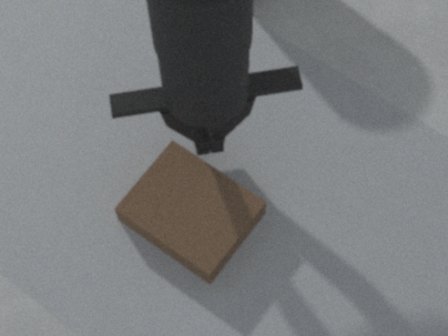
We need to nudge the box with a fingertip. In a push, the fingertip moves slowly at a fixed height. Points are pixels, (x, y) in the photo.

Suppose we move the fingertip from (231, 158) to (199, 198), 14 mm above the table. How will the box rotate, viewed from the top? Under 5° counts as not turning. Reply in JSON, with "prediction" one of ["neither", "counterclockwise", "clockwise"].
{"prediction": "neither"}
